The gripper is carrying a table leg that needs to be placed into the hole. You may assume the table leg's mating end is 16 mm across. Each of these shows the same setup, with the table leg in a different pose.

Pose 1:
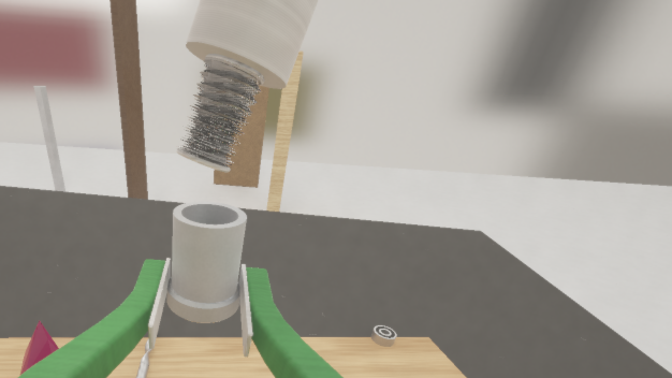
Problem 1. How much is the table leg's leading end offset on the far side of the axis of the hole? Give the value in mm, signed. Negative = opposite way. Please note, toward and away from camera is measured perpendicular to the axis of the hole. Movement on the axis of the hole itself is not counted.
0.1

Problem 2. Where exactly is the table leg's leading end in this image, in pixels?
(202, 162)

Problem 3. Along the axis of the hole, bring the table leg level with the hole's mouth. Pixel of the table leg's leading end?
(199, 212)

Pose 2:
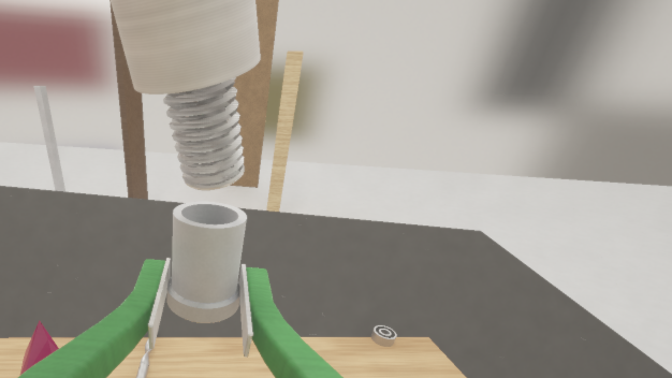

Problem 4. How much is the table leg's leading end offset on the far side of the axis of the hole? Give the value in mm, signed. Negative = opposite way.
-7.2

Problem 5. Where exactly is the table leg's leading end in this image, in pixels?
(214, 174)

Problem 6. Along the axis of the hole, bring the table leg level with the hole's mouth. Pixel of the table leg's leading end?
(210, 222)

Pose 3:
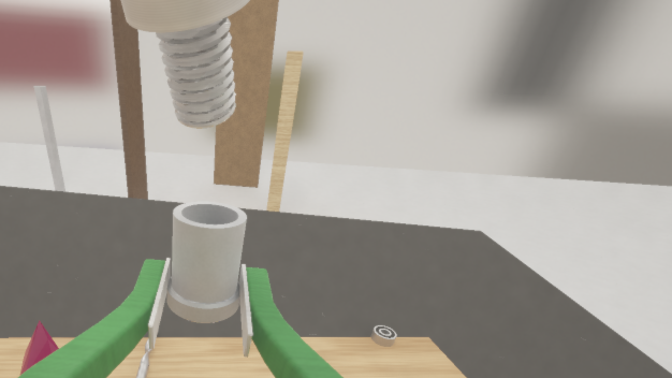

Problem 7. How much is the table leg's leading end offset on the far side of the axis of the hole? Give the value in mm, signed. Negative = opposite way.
3.0

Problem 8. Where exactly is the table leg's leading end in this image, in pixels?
(205, 110)

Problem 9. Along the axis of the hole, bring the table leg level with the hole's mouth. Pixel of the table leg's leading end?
(199, 209)

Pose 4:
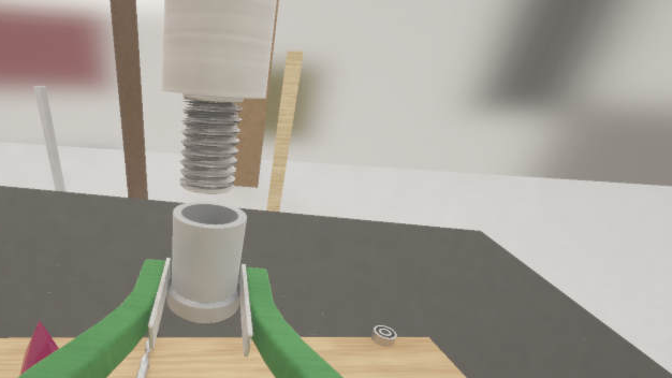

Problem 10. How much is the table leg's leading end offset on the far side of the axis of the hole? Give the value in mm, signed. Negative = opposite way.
2.6

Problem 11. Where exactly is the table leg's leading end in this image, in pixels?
(206, 186)

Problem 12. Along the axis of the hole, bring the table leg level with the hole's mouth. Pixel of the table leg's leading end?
(204, 210)

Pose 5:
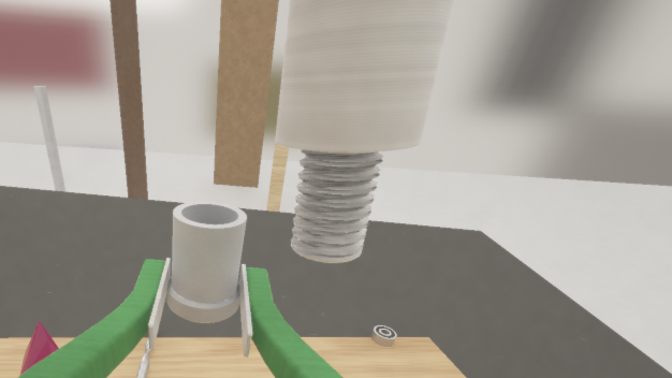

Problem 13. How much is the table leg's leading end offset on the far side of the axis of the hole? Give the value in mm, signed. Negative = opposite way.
-16.1

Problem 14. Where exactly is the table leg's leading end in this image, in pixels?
(324, 248)

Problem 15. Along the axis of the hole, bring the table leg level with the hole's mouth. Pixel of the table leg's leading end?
(323, 254)

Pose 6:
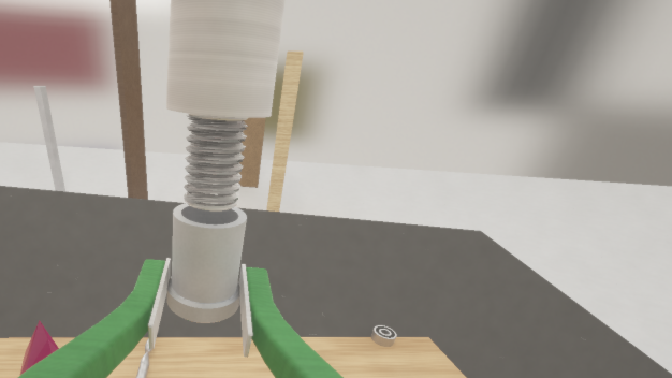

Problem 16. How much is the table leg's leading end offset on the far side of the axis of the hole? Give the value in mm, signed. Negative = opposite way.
0.0

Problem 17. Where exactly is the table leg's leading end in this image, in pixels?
(210, 202)

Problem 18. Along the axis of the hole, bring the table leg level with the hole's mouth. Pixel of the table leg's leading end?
(209, 213)

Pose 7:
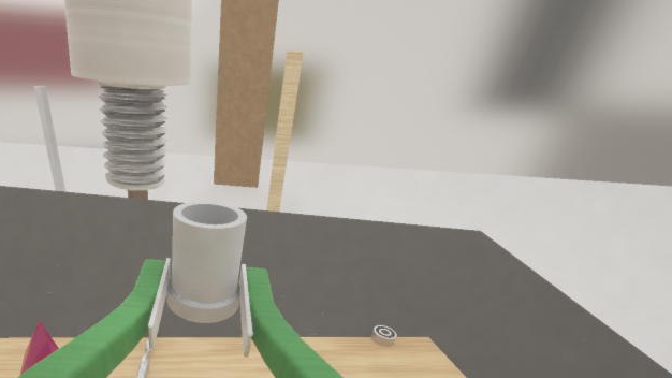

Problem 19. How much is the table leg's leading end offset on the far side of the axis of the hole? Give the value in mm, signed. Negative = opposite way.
-2.7

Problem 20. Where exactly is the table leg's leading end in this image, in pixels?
(136, 180)

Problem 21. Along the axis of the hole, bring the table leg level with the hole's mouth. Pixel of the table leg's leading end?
(137, 214)

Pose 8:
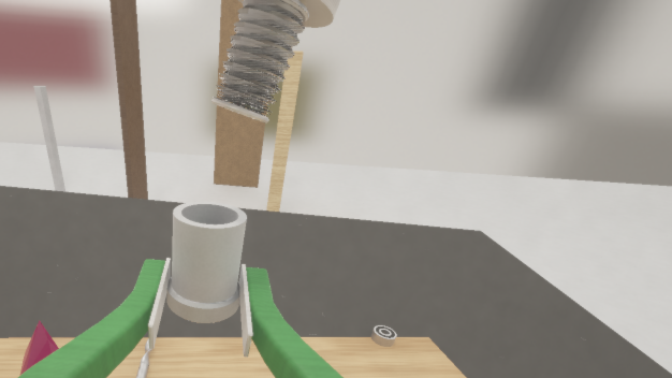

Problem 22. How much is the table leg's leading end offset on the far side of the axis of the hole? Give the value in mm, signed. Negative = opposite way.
2.2

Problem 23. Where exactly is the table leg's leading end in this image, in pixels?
(239, 113)

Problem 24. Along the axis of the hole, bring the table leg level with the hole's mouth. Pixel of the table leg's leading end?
(228, 212)
